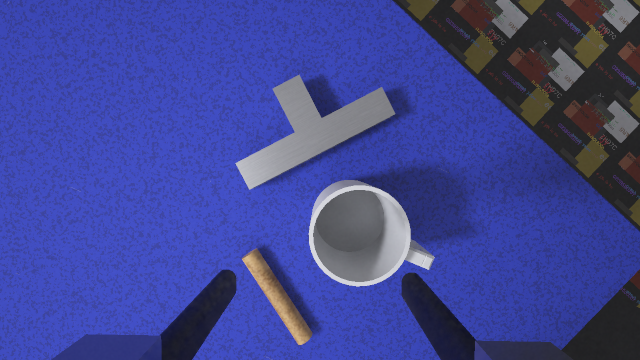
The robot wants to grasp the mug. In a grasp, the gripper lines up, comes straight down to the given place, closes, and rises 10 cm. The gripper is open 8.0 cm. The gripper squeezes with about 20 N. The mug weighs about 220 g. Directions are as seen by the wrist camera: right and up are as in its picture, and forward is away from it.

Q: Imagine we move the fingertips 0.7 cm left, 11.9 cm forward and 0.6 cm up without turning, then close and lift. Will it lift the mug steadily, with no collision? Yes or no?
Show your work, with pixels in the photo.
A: Open fingertips: (265, 230) and (357, 232)
Their height above the table: 6.3 cm
Way in: clear.
The fingers overlap it by 2.6 cm from their tips.
Width at the pads: 0.3 cm
Once gripped, the pads press on it head-on.
Weight: about 220 g
Center of mass: (358, 226), 4.4 cm horizontally from the middle of where it's gripped
The pads can hold that.
Answer: Yes
